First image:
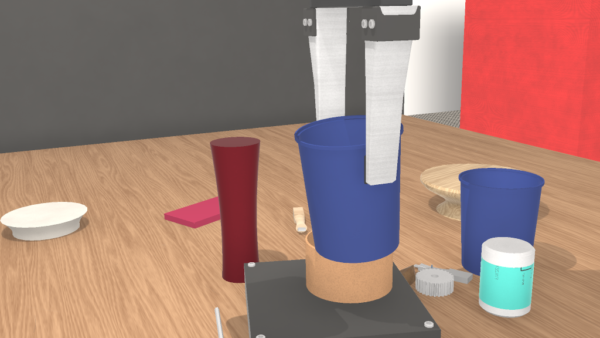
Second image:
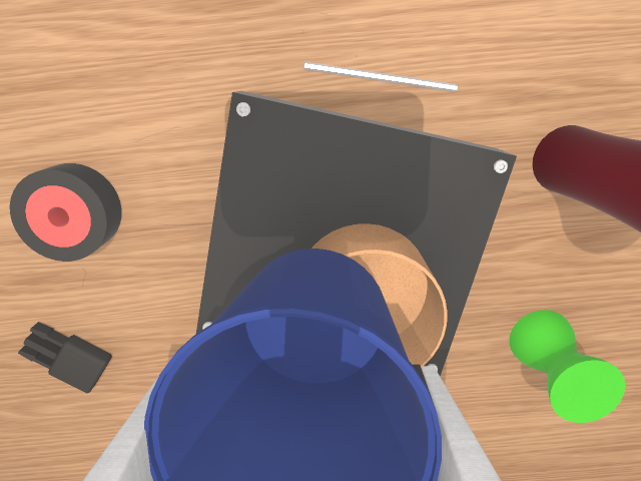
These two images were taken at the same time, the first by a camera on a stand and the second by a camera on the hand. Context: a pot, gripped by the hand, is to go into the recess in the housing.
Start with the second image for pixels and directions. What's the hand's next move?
Tilt the pot's back end 3° right and 6° away from the camera, pivoting on its leading end. Move the pot 20.9 mm right and 6.5 mm away from the camera. Then push it straight in.

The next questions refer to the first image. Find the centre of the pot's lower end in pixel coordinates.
(356, 242)

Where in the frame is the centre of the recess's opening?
(349, 237)

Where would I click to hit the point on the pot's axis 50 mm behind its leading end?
(351, 169)

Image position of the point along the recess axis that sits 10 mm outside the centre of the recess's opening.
(349, 223)

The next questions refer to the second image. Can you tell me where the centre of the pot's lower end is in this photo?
(314, 318)

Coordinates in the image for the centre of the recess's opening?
(370, 322)

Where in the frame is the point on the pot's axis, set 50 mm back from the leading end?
(301, 389)

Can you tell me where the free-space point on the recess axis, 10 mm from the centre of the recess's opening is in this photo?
(373, 335)

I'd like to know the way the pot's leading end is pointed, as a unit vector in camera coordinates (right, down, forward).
[0.06, -0.22, 0.97]

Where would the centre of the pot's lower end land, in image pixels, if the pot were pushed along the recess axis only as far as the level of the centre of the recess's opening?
(314, 312)

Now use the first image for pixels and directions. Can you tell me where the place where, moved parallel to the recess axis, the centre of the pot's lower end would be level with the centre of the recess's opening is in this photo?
(356, 249)
